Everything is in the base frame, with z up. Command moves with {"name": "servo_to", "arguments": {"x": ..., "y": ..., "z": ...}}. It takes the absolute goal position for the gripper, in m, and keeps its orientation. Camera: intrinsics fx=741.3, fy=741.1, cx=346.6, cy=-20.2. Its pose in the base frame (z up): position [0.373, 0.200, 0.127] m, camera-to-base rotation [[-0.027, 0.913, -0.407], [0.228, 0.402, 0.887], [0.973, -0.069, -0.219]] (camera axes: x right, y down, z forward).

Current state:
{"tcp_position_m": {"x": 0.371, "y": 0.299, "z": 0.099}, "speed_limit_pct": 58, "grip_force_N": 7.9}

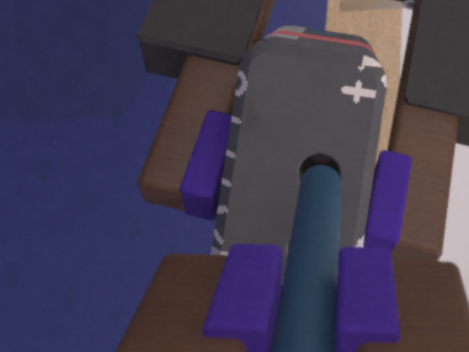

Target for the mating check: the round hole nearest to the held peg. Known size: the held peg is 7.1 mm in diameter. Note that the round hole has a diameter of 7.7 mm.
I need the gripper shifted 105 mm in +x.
{"name": "servo_to", "arguments": {"x": 0.476, "y": 0.299, "z": 0.099}}
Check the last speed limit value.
58%
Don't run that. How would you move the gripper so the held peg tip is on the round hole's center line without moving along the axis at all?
{"name": "servo_to", "arguments": {"x": 0.372, "y": 0.299, "z": 0.098}}
